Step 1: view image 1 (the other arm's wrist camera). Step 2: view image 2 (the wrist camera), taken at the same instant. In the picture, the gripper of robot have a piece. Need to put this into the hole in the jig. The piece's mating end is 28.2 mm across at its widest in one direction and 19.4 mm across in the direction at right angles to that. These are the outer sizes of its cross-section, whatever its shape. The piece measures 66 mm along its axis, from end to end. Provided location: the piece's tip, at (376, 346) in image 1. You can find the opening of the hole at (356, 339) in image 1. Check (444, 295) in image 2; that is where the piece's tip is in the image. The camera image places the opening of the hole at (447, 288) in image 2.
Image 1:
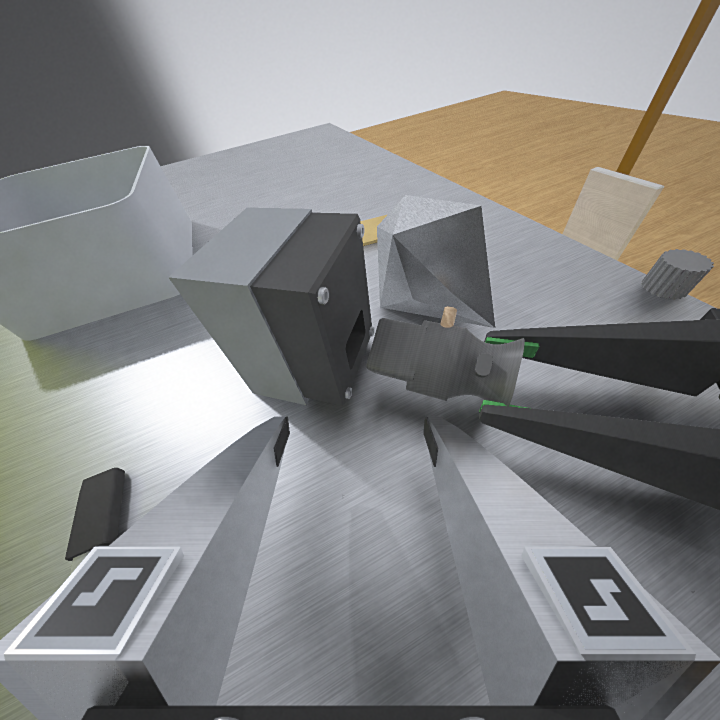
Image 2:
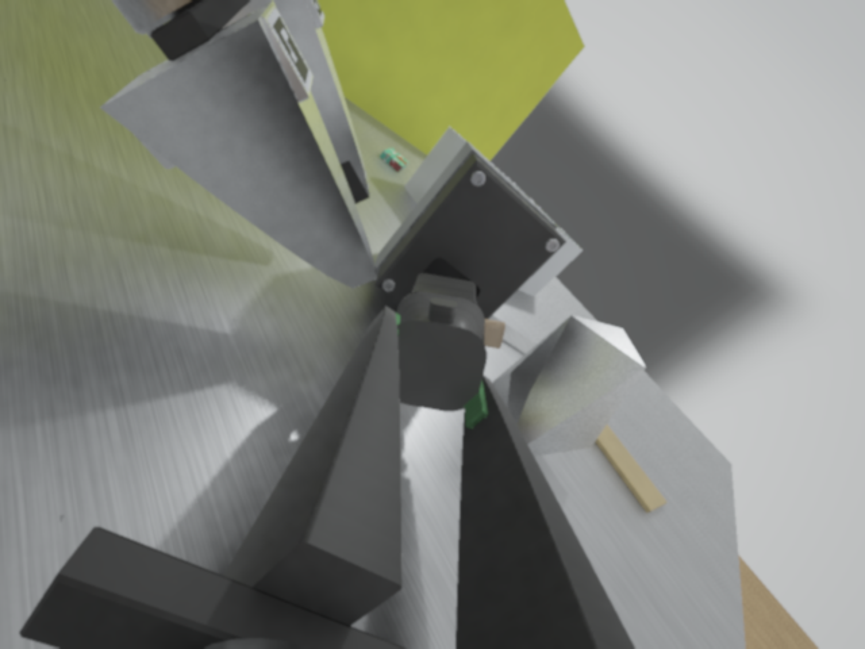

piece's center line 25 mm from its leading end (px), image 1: (422, 356)
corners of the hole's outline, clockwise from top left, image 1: (362, 306), (365, 333), (350, 372), (344, 346)
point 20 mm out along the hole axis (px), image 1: (391, 344)
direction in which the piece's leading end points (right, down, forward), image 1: [-0.92, -0.23, 0.32]
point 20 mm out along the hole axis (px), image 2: (448, 305)
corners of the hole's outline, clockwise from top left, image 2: (438, 254), (483, 290), (455, 318), (411, 285)
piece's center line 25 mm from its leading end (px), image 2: (440, 317)
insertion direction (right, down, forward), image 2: [0.01, -0.49, 0.87]
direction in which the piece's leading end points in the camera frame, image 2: [0.08, -0.44, 0.89]
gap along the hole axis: 12.5 mm
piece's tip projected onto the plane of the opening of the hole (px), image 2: (443, 284)
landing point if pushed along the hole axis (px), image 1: (354, 342)
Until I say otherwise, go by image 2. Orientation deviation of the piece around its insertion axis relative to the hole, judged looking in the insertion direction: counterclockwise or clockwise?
counterclockwise
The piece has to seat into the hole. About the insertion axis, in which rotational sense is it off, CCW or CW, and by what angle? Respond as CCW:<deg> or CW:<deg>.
CCW:30.9
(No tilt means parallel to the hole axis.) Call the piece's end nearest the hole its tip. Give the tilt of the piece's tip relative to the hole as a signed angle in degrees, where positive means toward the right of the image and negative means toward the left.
+4.3°
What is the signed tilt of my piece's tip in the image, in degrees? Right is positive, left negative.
4.3°
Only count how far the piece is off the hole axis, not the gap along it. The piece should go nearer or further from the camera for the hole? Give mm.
Further, 2.0 mm.
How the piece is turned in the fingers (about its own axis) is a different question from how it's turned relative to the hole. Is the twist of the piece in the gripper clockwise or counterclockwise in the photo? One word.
counterclockwise
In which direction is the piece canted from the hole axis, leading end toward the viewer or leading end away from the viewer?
away
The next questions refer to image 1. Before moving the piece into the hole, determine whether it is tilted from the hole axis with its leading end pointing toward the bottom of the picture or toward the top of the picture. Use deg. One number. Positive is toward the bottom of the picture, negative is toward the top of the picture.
-4.4
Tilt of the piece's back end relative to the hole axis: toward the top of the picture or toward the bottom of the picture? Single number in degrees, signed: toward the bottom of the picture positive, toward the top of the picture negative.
4.4
